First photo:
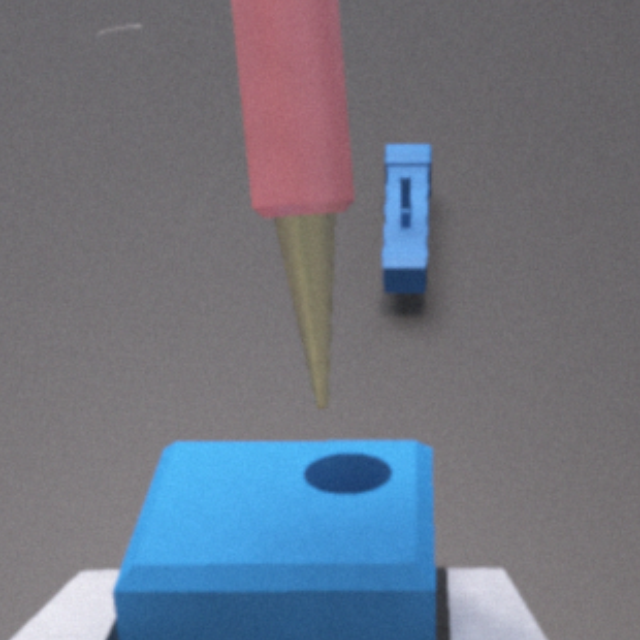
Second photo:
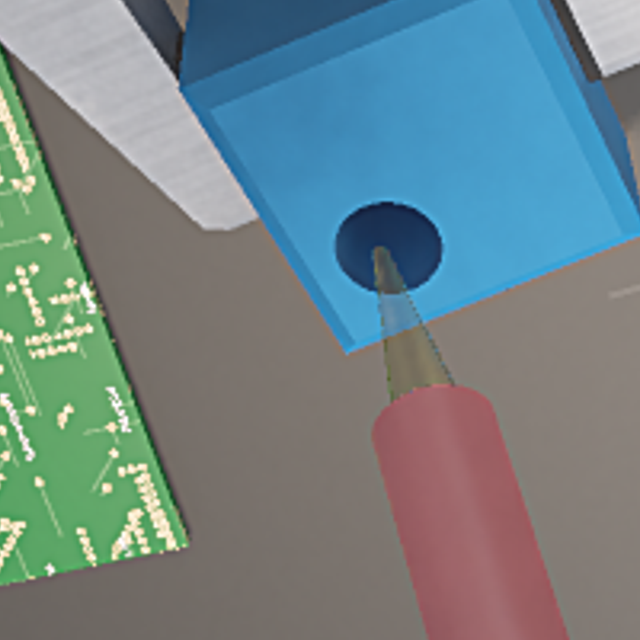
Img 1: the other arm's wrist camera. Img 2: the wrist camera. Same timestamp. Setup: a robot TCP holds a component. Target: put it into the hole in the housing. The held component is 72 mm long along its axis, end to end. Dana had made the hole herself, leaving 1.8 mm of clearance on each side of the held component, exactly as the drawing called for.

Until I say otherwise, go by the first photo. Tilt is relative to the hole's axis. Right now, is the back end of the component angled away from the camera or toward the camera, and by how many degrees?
Away from the camera, 17 degrees
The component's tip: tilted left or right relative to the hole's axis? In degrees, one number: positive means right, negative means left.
3
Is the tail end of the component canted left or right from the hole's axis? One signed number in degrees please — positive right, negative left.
-3
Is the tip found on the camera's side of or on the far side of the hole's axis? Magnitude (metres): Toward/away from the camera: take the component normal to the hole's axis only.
0.0058 m to the camera's side
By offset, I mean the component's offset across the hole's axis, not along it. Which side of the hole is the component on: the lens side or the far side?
the lens side
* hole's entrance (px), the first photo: (347, 473)
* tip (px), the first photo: (322, 407)
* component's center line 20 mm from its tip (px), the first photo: (303, 202)
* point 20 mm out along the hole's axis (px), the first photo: (341, 297)
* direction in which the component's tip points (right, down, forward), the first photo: [0.07, 0.97, 0.23]
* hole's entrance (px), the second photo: (388, 248)
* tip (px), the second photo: (379, 251)
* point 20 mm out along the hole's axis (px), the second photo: (393, 375)
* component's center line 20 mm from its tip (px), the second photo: (434, 429)
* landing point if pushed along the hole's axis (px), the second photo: (377, 187)
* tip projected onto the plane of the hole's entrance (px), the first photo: (326, 500)
